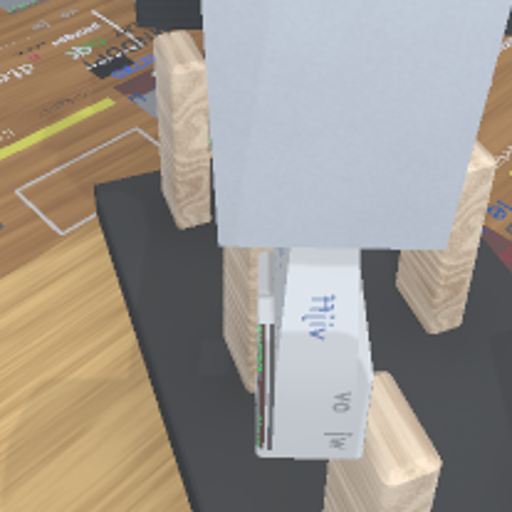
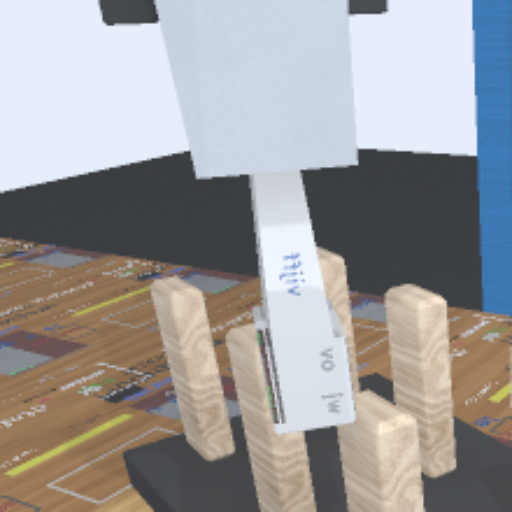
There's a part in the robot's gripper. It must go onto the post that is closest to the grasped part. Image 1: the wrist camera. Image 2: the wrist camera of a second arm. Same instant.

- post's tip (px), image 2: (373, 405)
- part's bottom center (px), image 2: (309, 404)
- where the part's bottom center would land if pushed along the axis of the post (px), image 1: (306, 388)
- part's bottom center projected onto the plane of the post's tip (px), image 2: (309, 404)
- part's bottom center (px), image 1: (306, 387)
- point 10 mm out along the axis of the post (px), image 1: (393, 384)
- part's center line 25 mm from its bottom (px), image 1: (313, 298)
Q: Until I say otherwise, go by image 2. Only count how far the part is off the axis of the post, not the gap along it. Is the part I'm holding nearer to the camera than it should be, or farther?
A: It's farther than it should be.
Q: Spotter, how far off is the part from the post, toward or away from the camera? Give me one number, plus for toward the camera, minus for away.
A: -4.9 mm
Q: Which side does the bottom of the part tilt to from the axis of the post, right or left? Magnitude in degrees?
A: 0 degrees
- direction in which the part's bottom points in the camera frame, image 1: [-0.02, 0.83, 0.56]
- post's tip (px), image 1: (387, 418)
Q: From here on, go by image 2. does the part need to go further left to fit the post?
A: no
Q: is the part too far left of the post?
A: yes
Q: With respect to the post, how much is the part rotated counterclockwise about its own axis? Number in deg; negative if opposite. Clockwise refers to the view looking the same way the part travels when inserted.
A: -21
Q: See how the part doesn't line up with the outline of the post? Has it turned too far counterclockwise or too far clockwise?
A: clockwise
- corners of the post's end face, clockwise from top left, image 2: (341, 398), (368, 389), (407, 412), (379, 422)
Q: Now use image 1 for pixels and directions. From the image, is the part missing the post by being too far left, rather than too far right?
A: Yes
